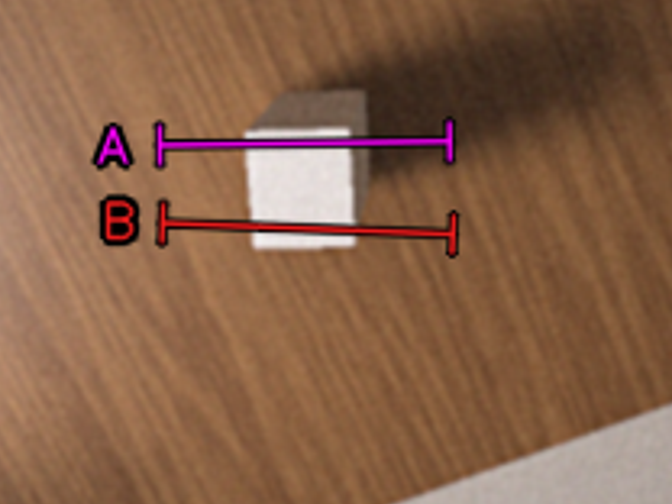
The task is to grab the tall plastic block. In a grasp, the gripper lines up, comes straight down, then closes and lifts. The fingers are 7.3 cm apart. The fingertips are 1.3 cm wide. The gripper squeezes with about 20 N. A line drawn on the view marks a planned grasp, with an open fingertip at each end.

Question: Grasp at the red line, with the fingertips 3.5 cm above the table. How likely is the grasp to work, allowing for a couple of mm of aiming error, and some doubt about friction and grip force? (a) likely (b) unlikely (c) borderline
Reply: a
